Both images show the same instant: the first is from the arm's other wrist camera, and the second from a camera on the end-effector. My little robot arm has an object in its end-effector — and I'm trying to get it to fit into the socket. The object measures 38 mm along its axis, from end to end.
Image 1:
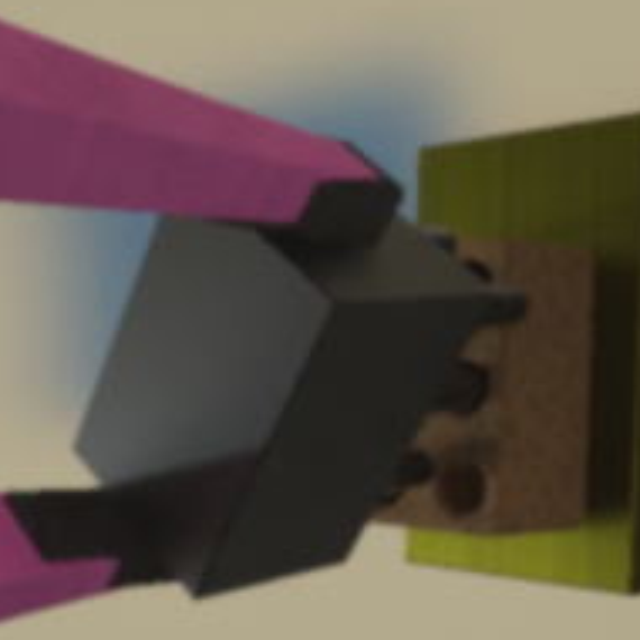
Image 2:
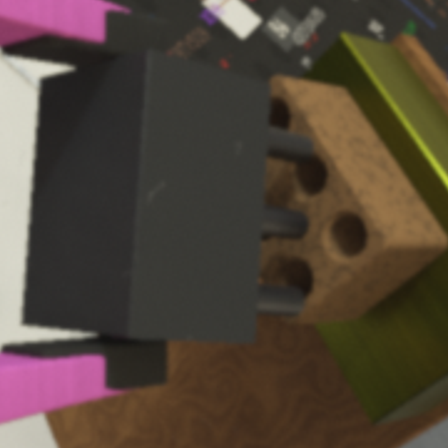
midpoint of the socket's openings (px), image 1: (423,386)
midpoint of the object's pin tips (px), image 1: (429,359)
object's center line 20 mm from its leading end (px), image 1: (313,371)
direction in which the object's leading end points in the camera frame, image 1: [0.75, -0.11, 0.65]
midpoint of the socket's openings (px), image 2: (282,199)
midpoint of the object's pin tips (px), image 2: (268,226)
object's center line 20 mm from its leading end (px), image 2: (178,212)
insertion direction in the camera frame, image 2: [0.75, 0.00, 0.66]
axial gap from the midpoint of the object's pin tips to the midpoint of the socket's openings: 2.9 mm
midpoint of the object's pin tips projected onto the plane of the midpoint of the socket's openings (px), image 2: (279,226)
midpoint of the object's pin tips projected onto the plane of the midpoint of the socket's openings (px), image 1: (444,359)

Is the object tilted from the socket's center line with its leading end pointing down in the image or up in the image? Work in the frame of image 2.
down

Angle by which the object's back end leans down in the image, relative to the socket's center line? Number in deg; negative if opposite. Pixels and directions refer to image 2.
-5

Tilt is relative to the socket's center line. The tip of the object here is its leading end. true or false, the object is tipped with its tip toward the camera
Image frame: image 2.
true

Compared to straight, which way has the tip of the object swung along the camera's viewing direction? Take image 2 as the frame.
Toward the camera

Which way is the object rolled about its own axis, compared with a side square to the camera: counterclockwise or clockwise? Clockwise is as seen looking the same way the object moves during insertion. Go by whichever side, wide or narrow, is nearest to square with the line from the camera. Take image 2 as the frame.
counterclockwise

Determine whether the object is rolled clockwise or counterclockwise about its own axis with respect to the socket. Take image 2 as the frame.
clockwise

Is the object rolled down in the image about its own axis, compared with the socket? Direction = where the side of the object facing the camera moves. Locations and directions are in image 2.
yes

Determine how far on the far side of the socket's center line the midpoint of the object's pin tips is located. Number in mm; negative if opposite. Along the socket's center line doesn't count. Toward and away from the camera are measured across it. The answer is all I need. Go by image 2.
+0.3
